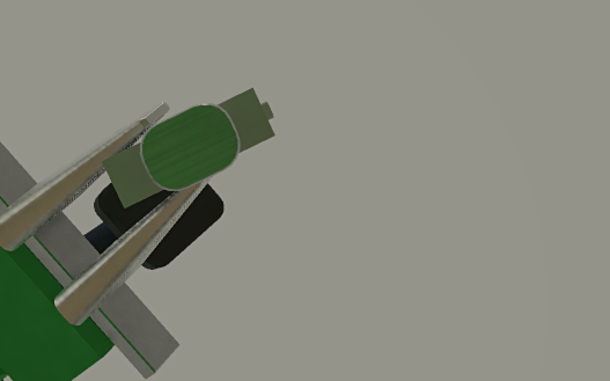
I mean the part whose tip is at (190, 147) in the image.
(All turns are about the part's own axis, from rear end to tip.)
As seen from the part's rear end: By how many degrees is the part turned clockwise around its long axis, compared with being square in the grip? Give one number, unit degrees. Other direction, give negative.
-16
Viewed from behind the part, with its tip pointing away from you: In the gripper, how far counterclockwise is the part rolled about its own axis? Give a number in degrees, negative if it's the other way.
16
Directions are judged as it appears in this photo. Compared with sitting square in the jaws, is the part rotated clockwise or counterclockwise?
clockwise
